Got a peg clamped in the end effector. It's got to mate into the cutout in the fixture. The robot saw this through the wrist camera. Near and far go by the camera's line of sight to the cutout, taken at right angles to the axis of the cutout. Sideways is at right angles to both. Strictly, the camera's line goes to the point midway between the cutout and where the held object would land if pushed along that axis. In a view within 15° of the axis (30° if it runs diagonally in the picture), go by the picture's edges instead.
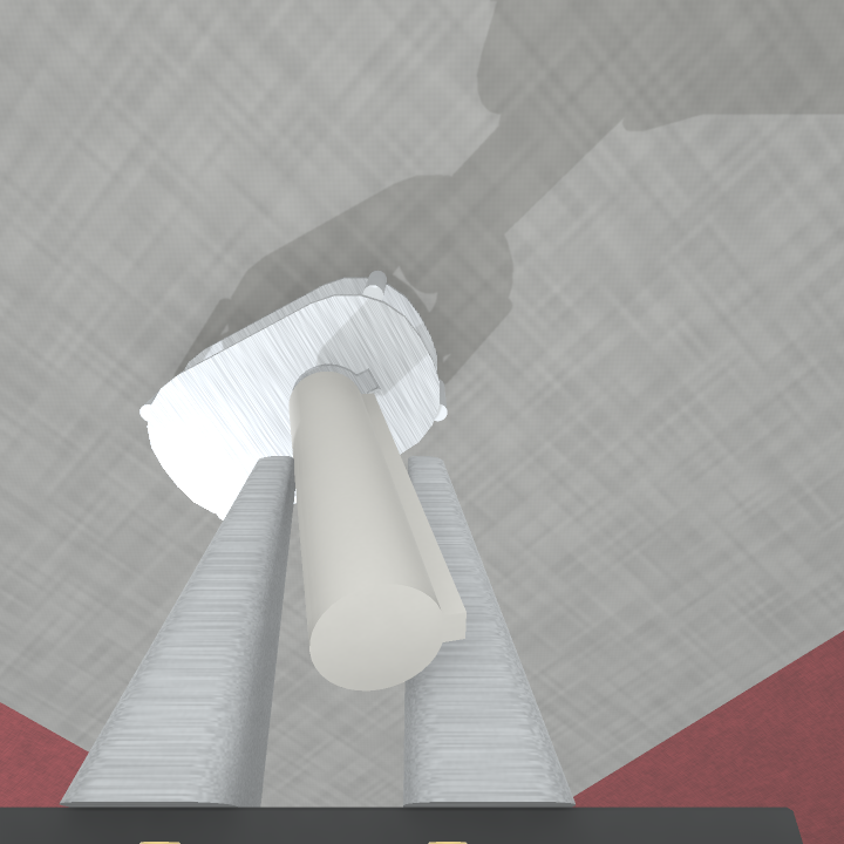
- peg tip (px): [326, 405]
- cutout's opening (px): [331, 401]
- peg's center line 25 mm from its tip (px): [336, 450]
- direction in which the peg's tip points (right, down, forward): [-0.22, -0.41, 0.89]
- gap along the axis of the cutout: 5 mm
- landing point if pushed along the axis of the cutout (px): [328, 398]
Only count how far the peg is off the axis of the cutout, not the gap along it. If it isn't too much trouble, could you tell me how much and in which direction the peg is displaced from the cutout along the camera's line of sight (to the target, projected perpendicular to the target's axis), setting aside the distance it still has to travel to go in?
1 mm toward the camera
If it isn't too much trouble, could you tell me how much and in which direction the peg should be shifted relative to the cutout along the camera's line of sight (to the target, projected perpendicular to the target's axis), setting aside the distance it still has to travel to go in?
1 mm away from the camera
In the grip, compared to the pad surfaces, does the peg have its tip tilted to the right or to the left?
left
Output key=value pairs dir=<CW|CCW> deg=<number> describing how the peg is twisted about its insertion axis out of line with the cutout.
dir=CW deg=28
